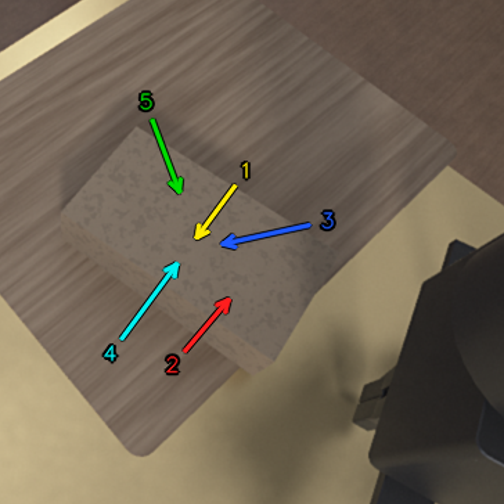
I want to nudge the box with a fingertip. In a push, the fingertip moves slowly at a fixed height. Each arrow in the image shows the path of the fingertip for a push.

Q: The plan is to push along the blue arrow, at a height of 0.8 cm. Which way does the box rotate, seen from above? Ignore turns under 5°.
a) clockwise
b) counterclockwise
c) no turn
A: a
